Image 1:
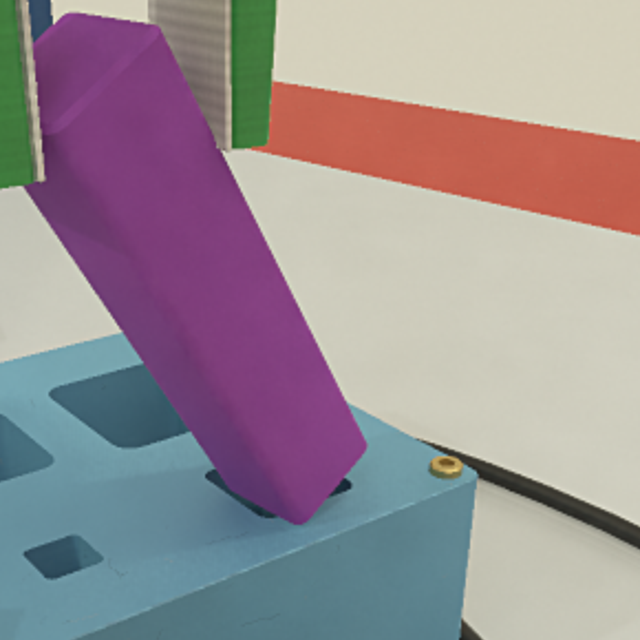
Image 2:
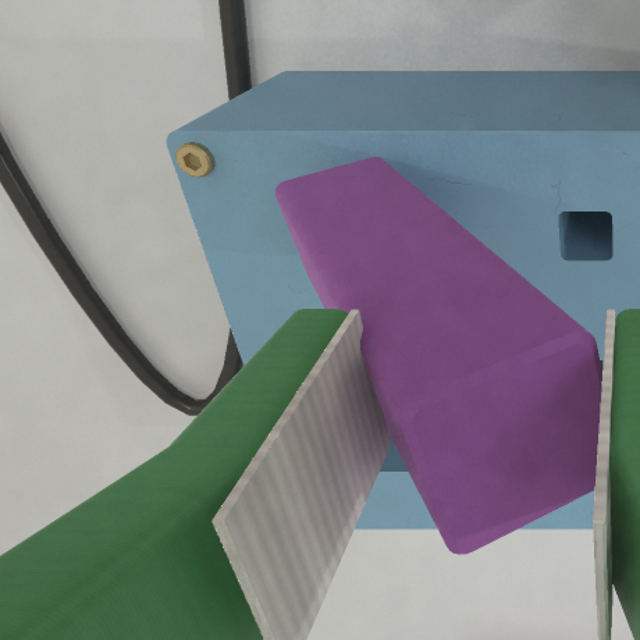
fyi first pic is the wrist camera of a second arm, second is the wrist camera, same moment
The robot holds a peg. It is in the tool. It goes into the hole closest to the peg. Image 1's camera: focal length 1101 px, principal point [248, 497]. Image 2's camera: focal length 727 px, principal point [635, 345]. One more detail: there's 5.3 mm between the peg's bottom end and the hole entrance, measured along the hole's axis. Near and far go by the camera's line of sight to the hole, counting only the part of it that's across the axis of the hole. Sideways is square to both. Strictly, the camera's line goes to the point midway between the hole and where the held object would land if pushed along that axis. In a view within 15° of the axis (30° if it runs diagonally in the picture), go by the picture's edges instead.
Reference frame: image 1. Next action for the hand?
Tilt the peg's tail end 21° right and 23° away from the camera, pivoting on its tip. Roll it 7° clockwise, as seen from its tail end. Shift the peg 3.8 mm left and 4.7 mm away from the camera. Then slide it straight in.
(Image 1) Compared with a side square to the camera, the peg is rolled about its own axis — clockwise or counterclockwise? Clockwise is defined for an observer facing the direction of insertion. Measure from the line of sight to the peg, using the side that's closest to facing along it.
counterclockwise
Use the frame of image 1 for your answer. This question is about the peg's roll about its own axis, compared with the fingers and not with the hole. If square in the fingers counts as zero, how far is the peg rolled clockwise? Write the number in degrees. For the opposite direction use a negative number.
-9
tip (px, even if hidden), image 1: [298, 468]
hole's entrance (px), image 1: [278, 480]
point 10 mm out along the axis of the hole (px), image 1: [278, 434]
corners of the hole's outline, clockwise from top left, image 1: [199, 474], [289, 443], [358, 486], [265, 521]
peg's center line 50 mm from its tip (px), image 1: [189, 283]
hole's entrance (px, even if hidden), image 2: [362, 236]
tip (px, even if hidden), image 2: [346, 219]
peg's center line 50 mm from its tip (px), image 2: [416, 310]
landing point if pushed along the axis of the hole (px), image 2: [355, 209]
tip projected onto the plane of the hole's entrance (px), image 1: [297, 492]
